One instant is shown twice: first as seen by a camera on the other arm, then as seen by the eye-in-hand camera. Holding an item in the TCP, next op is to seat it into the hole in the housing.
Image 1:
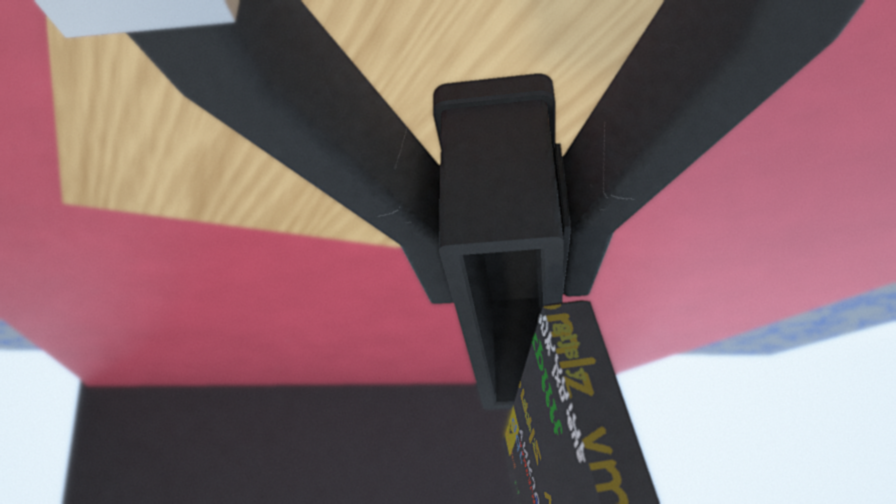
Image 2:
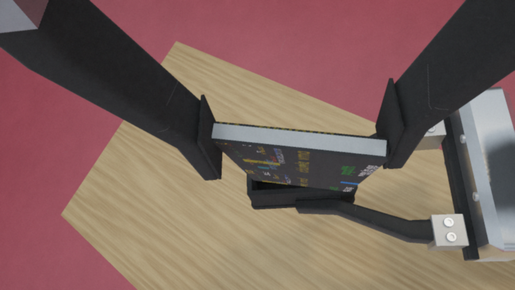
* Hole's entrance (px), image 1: (513, 344)
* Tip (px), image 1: (536, 381)
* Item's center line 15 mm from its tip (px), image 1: (558, 465)
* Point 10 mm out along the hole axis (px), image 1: (516, 395)
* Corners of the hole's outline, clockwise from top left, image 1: (462, 256), (541, 250), (547, 401), (496, 404)
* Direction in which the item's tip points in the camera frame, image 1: [-0.17, -0.80, 0.57]
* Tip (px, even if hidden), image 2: (301, 180)
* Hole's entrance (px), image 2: (300, 178)
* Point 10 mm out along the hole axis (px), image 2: (300, 173)
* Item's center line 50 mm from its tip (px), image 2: (300, 166)
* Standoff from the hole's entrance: 7.7 mm
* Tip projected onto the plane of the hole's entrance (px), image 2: (301, 184)
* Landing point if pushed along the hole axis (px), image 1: (533, 342)
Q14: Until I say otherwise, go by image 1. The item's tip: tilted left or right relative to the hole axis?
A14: Left
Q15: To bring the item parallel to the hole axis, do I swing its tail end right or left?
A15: Left
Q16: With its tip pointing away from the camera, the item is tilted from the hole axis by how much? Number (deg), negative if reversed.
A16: 0
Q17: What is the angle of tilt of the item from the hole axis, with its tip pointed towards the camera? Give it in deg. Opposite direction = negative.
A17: 0
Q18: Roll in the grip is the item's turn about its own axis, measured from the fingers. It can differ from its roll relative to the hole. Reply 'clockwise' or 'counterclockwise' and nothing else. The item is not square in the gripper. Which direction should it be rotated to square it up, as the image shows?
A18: counterclockwise
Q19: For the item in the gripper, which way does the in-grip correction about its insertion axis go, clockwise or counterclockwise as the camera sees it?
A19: counterclockwise
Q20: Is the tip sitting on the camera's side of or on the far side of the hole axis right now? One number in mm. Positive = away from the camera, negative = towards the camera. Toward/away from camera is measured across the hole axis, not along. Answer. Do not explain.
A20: -0.4
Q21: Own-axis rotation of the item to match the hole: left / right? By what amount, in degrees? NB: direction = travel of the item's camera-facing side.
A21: Left, 10°
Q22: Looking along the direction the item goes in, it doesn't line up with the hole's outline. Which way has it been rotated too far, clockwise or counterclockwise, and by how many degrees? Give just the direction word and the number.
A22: clockwise 10
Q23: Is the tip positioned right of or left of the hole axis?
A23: Right
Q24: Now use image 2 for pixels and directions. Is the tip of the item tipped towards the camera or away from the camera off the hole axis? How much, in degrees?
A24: Away, 10°
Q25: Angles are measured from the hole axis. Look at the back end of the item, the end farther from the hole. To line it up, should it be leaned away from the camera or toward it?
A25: Away
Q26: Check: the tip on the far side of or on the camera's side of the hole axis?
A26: Camera's side
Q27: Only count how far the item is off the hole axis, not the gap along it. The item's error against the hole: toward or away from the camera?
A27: Toward
